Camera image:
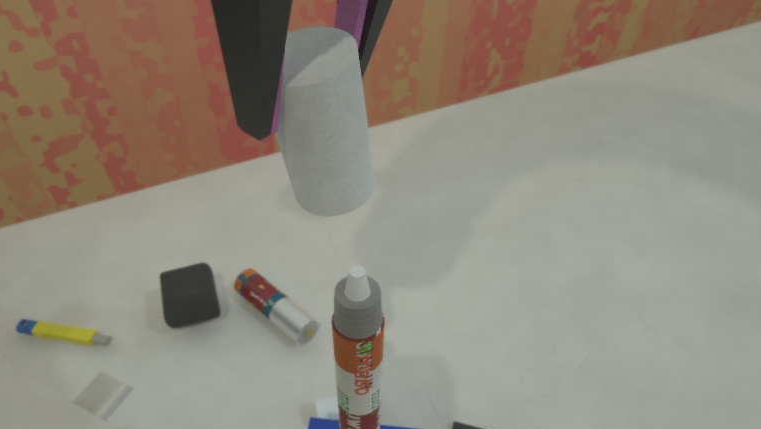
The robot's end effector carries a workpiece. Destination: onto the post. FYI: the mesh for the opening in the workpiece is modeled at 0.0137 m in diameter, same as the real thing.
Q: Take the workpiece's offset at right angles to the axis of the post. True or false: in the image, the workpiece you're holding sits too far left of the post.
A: True
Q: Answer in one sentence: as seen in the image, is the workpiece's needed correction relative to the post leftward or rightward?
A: Its needed correction is rightward.
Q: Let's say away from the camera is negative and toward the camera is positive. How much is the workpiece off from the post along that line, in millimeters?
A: -4.7 mm
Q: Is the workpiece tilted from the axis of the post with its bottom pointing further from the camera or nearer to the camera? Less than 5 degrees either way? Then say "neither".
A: Further
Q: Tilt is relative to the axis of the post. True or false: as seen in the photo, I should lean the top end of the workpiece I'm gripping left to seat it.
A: False
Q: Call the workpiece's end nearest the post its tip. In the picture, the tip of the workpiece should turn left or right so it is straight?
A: left
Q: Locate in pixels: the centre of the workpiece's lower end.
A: [334, 187]
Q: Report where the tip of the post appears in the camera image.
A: [357, 271]
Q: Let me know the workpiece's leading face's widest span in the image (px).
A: 81
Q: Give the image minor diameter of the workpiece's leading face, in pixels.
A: 56
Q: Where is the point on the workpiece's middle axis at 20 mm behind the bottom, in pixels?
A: [317, 109]
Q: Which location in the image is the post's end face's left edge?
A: [349, 271]
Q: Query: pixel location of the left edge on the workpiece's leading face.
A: [294, 192]
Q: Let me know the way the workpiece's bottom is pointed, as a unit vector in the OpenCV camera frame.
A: [0.17, 0.59, 0.79]
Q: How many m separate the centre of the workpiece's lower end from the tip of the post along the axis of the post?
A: 0.0218 m
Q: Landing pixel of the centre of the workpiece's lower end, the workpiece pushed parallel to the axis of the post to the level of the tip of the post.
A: [338, 258]
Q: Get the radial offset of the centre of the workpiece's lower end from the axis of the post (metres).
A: 0.0064
